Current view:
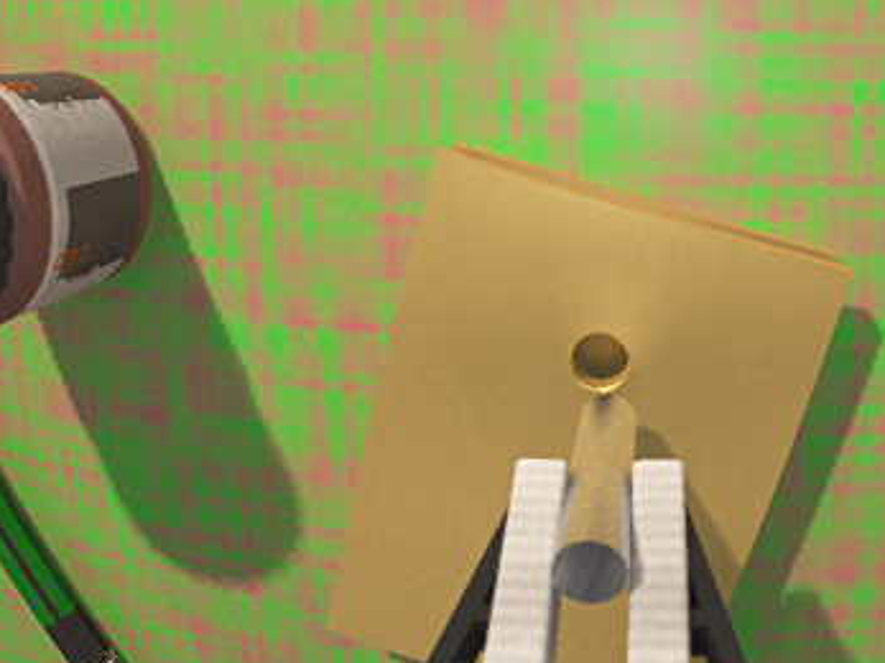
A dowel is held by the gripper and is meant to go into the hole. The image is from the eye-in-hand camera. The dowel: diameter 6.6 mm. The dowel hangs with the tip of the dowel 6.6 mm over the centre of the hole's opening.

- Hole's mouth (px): (599, 362)
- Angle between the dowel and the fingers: 19°
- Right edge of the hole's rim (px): (628, 366)
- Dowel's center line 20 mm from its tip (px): (598, 496)
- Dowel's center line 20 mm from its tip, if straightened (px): (598, 496)
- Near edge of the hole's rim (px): (603, 334)
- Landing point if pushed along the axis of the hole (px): (611, 399)
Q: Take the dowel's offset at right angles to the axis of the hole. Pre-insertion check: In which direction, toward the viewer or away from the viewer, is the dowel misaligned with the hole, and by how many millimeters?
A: Away from the viewer, 4.8 mm
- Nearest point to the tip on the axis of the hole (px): (595, 380)
